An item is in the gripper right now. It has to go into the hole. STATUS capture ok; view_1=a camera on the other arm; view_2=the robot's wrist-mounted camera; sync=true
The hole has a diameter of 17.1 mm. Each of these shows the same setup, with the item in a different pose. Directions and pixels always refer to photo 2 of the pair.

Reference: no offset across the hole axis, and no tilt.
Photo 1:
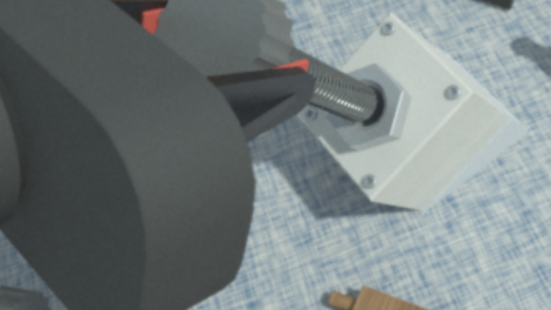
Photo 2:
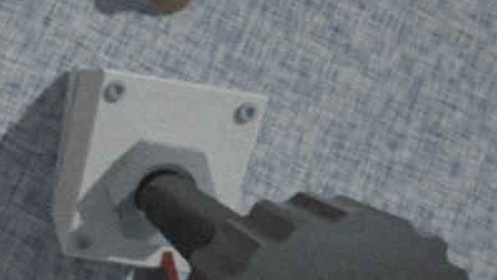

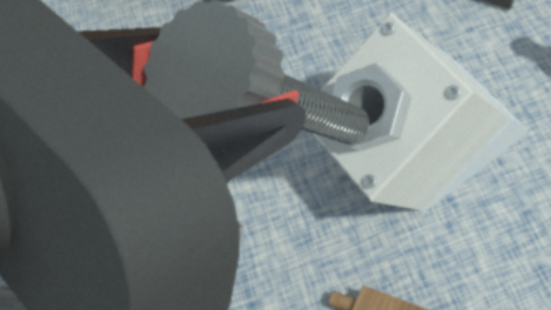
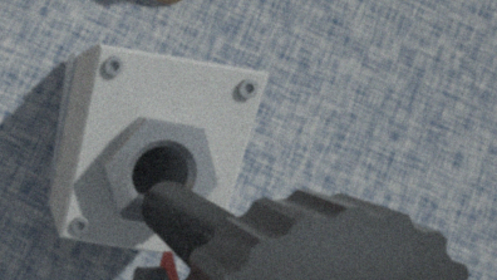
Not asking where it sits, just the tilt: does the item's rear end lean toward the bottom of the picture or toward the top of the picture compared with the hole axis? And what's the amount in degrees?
0°
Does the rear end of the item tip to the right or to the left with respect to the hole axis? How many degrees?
0°
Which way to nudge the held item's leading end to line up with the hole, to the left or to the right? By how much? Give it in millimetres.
left, 2 mm
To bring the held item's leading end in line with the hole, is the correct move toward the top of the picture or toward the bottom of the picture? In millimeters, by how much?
up, 9 mm
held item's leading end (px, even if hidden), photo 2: (165, 206)
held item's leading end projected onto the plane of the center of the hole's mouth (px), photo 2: (164, 205)
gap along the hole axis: 1 mm

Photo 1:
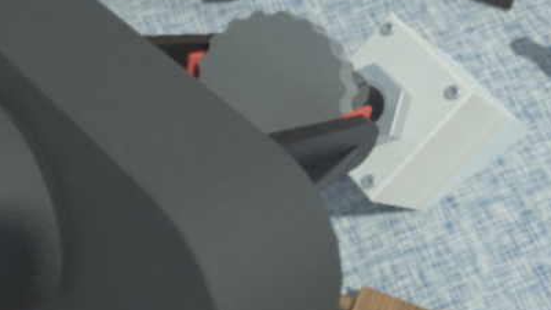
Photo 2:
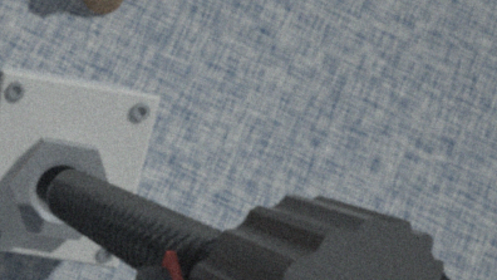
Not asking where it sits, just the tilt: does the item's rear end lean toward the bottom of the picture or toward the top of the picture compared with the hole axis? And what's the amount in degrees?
down, 1°
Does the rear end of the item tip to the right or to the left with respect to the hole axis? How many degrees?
right, 20°
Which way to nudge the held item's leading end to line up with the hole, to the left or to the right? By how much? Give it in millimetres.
left, 1 mm
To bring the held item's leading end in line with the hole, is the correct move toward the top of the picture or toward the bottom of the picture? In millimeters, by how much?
down, 3 mm
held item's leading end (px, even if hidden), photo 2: (69, 194)
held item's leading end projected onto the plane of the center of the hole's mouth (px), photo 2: (64, 183)
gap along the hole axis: 17 mm
